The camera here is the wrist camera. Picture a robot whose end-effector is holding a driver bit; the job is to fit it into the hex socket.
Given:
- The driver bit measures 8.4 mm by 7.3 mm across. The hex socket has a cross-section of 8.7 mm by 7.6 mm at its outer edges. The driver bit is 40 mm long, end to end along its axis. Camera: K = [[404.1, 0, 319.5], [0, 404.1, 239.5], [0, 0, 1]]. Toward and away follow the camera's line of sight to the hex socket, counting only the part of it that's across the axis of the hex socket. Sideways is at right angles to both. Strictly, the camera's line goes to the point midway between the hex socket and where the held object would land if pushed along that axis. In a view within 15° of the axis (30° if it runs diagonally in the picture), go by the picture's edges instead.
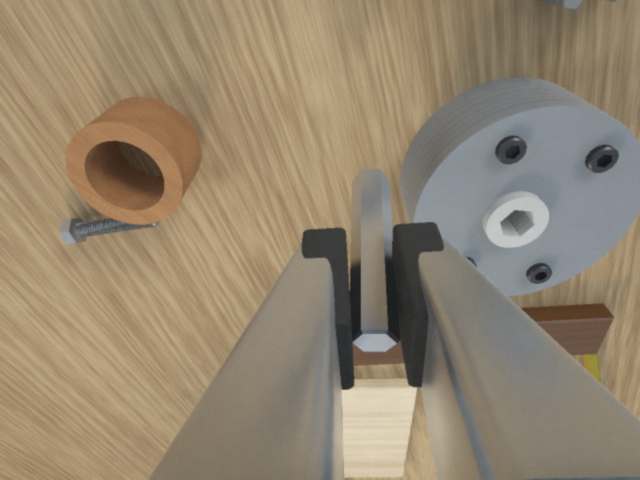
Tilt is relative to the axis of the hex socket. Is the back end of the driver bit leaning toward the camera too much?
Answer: No
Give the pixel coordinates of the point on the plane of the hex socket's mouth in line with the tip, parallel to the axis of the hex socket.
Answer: (370, 178)
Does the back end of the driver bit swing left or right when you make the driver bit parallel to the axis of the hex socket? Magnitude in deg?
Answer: Right, 10 deg
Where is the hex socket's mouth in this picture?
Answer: (517, 223)
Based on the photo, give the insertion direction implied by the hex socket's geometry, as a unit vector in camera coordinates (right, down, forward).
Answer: [0.01, -0.59, 0.81]
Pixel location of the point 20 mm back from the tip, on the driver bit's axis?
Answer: (372, 248)
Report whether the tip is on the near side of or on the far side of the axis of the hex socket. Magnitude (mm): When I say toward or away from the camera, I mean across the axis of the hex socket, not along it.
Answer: Near side, 29.6 mm
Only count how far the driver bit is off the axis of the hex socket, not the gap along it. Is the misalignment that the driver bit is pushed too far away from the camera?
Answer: No
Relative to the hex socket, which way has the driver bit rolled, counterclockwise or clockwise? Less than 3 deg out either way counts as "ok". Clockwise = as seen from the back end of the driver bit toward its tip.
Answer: Counterclockwise
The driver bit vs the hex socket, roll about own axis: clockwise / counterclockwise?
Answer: Counterclockwise
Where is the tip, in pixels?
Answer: (370, 180)
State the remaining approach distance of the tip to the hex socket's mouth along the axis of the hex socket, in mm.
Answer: 1.0 mm
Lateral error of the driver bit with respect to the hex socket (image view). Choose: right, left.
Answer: Left
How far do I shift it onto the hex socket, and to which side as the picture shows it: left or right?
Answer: 25.6 mm to the right
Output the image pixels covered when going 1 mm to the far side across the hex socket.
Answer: 3.1
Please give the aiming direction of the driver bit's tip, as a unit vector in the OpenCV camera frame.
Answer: [0.07, -0.76, 0.65]
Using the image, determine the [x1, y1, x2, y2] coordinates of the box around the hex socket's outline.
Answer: [500, 210, 534, 236]
